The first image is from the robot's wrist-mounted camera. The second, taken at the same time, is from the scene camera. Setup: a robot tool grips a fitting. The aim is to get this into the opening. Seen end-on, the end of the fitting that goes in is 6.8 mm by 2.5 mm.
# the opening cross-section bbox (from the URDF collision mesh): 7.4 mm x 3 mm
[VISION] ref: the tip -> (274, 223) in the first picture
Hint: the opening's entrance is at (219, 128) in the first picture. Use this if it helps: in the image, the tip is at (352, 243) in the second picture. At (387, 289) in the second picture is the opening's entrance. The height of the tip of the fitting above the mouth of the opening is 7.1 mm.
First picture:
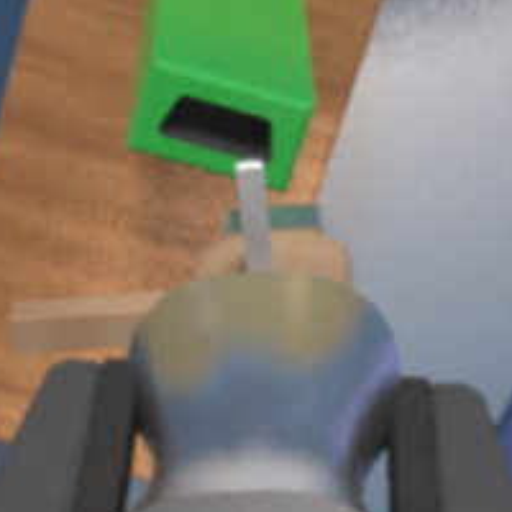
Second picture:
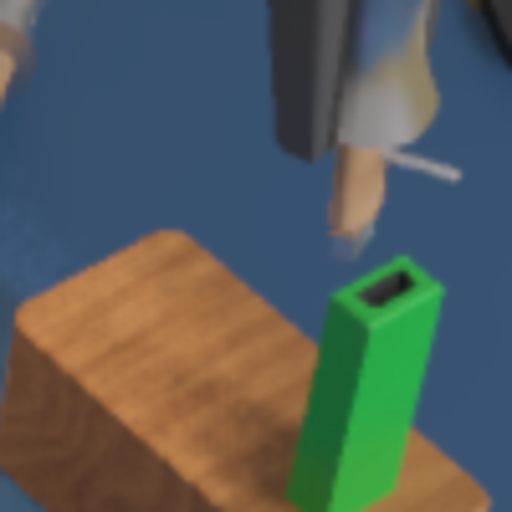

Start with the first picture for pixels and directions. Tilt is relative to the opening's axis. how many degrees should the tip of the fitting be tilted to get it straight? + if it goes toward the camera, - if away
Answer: -7°

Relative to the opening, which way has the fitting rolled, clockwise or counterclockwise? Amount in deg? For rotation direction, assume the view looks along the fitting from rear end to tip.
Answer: Counterclockwise, 23°

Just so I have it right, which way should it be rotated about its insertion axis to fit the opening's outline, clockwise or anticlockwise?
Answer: Clockwise

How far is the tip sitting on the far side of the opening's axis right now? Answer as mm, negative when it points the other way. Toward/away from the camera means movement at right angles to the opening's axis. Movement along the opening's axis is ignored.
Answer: 3.6
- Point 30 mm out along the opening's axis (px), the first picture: (217, 320)
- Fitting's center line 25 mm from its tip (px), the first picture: (259, 458)
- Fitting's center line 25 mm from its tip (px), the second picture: (370, 50)
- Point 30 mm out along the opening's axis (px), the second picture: (436, 81)
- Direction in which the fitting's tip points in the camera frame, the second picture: [0.07, 0.80, 0.60]
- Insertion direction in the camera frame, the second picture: [0.00, 0.73, 0.69]
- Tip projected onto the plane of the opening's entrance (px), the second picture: (342, 291)
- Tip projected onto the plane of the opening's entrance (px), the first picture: (272, 183)
